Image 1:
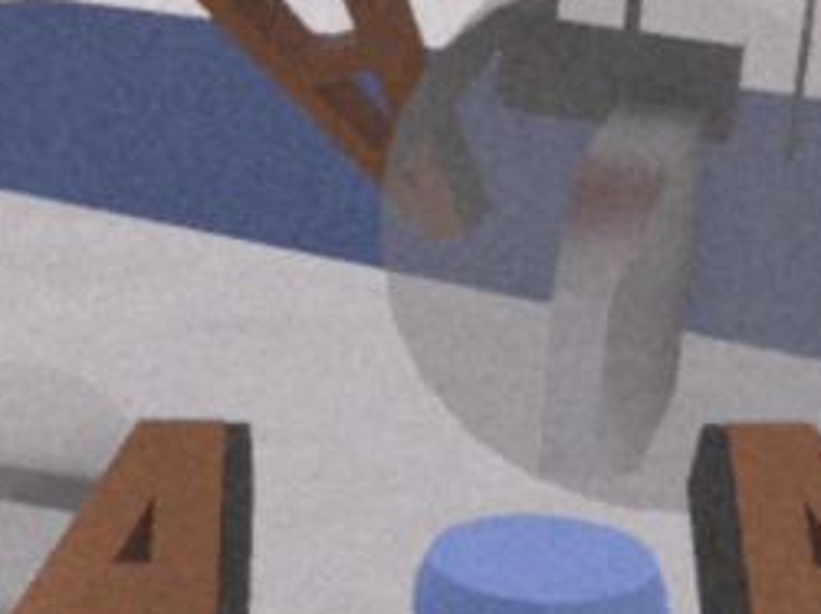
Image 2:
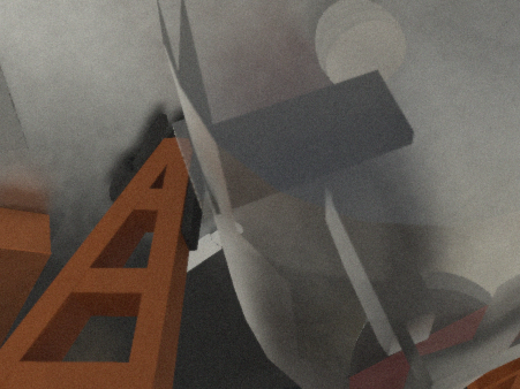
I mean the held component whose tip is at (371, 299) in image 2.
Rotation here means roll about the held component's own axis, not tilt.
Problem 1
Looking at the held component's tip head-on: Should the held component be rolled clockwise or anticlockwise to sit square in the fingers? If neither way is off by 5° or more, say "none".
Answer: Anticlockwise

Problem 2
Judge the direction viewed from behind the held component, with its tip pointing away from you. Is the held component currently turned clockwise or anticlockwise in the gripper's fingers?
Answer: Anticlockwise
